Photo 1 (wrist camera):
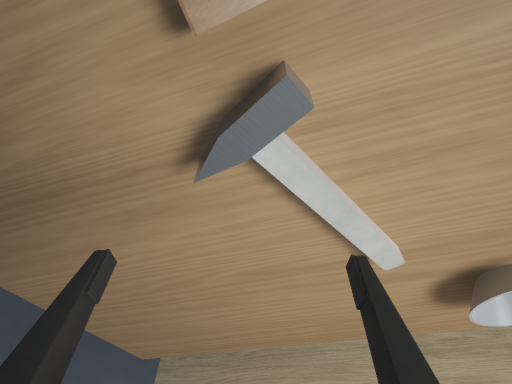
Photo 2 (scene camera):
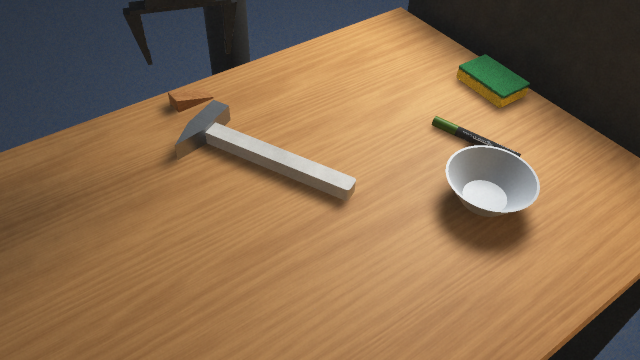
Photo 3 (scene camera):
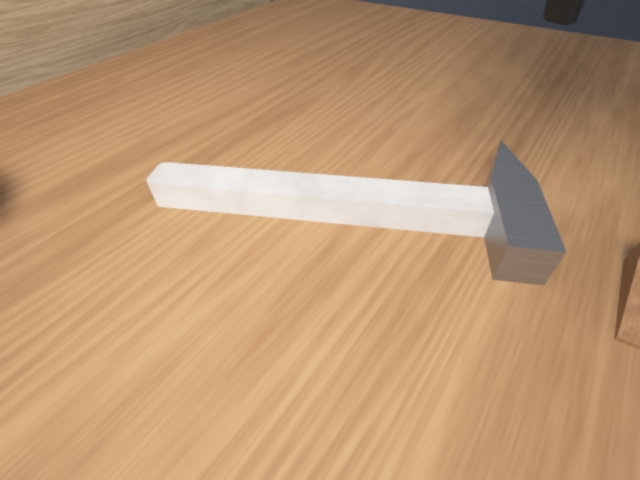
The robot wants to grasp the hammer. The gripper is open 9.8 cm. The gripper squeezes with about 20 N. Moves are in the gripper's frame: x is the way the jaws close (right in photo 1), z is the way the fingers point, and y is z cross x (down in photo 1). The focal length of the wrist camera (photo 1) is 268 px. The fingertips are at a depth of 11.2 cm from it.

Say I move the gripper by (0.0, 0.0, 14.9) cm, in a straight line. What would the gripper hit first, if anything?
The table

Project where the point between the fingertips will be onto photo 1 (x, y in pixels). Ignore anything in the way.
(246, 102)

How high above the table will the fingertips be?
-1.5 cm

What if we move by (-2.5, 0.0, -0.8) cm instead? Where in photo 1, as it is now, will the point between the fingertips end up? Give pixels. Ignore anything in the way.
(166, 274)

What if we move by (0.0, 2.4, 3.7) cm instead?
(238, 226)
